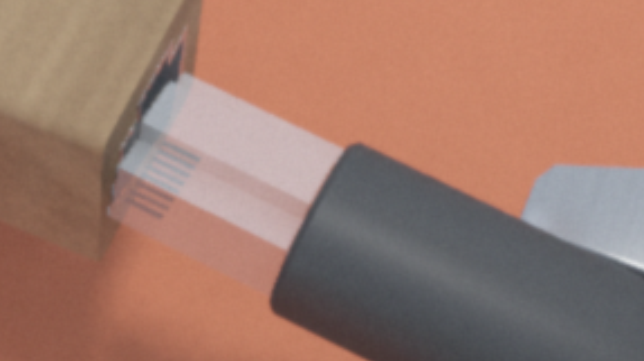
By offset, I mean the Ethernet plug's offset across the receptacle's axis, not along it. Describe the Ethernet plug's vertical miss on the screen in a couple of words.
Too far down

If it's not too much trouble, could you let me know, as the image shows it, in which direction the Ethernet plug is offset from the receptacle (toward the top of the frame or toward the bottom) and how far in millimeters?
Toward the bottom of the frame, 2.4 mm

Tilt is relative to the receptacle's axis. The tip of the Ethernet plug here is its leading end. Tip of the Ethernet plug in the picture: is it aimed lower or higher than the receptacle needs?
higher

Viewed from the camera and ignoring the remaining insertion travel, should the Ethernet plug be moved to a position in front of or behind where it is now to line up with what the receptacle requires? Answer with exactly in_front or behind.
behind
